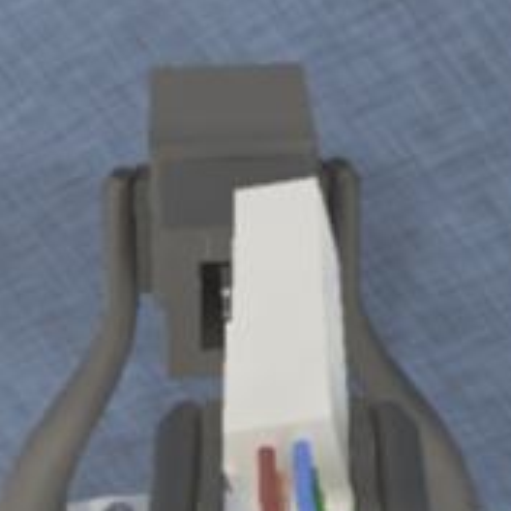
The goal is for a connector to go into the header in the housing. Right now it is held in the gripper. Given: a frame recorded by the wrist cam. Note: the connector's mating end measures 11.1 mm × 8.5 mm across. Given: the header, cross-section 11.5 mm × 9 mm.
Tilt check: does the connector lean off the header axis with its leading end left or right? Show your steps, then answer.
Leading end at (287, 222)
20 mm back along its center line: (290, 390)
If it were straight, that would be at (308, 367)
The difference has a component of 20.1 px left
At about 11.15 px/mm, that's 20.1 / 11.15 = 1.8 mm
Its rear end leans asin(1.8 / 20) = 5° that way, so its leading end points right
=> right
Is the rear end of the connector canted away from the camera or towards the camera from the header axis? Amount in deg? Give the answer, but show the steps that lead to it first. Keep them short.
Leading end at (287, 222)
20 mm back along its center line: (290, 390)
If it were straight, that would be at (308, 367)
The difference has a component of 21.7 px away from the camera
At about 9.19 px/mm, that's 21.7 / 9.19 = 2.4 mm
Its rear end leans asin(2.4 / 20) = 7° that way, so its leading end points towards the camera
=> away, 7 degrees
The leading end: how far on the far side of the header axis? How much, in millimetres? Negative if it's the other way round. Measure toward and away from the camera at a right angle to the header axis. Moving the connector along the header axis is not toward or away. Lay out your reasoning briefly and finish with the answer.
Leading end at (287, 222), header at (241, 304)
Gap along the axis ≈ 3.1 mm
Pushed straight in, it lands at (284, 204)
Its miss has a component of 94.5 px towards the camera
Scale that way ≈ 7.85 px/mm
Offset = 94.5 / 7.85 = 12.0 mm
=> -12.0
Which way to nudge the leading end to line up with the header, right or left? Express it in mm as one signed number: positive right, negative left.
-5.9
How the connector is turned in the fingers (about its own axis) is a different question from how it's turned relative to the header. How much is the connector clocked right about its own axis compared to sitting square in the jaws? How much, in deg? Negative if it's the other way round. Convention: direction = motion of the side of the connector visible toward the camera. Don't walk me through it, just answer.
-11
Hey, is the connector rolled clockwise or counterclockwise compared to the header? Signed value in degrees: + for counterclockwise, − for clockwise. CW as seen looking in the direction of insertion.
12
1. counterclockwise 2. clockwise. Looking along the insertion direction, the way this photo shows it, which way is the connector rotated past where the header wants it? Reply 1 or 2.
1
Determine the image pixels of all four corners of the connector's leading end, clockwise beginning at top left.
(235, 188), (316, 175), (337, 255), (258, 268)
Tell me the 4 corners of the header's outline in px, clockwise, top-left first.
(199, 262), (282, 258), (282, 346), (201, 351)
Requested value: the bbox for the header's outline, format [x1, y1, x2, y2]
[199, 258, 282, 351]
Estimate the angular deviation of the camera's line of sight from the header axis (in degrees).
40 degrees
